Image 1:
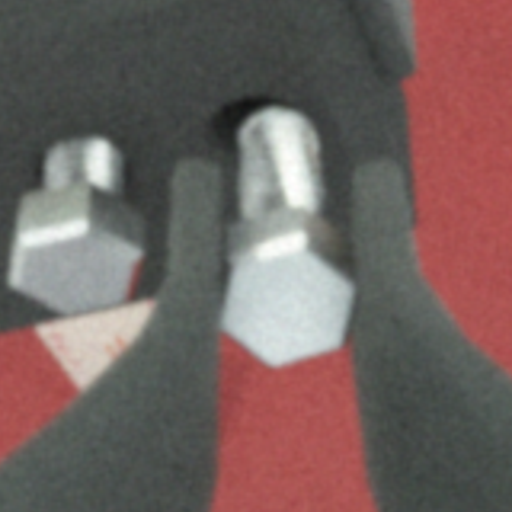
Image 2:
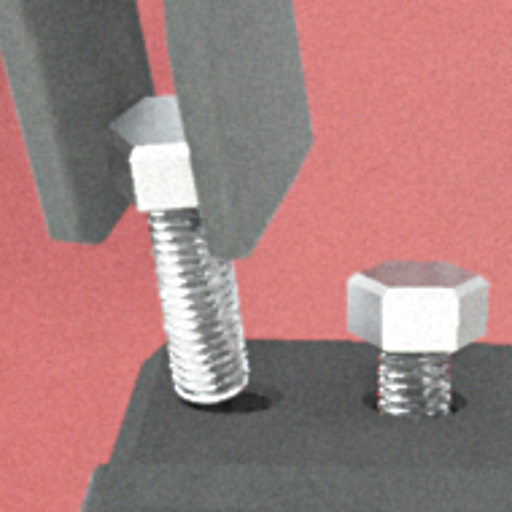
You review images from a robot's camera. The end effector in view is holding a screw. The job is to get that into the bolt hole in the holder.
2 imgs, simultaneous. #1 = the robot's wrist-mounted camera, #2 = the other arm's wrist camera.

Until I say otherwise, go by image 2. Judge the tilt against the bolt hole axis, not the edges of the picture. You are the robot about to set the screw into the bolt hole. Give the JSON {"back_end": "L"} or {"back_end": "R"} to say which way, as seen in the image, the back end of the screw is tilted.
{"back_end": "L"}

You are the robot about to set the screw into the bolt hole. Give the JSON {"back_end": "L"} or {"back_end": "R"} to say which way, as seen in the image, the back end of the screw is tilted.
{"back_end": "L"}

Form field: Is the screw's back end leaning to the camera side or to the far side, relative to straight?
The back end leans 16° to the camera side.

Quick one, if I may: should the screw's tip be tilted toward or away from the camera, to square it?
Toward

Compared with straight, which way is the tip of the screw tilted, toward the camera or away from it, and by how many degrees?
Away from the camera, 16°

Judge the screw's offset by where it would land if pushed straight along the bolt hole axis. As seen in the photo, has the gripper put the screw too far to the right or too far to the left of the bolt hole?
It has put it too far to the left.
